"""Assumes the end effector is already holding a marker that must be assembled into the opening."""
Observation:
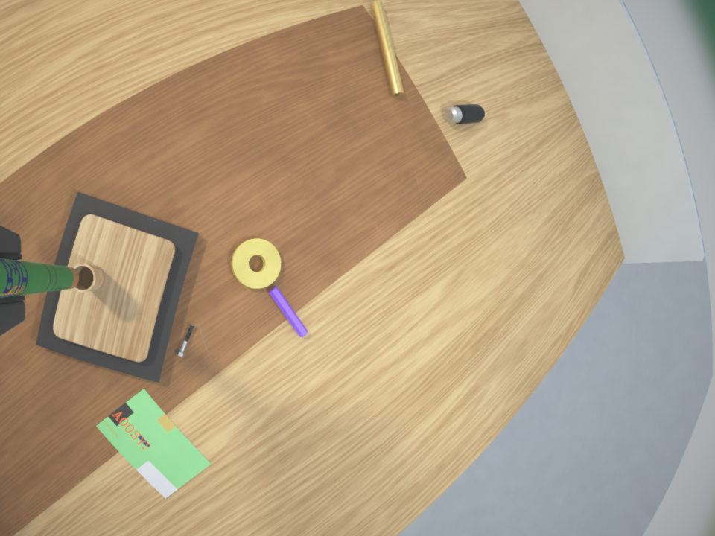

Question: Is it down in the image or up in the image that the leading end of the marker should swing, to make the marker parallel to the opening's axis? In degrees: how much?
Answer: 0°
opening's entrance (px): [82, 277]
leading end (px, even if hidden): [69, 277]
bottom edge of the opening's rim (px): [82, 290]
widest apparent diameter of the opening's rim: 25 px
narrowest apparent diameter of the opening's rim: 22 px
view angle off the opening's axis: 12°
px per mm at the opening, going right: 1.5
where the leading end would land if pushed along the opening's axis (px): [83, 277]
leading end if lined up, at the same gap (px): [67, 277]
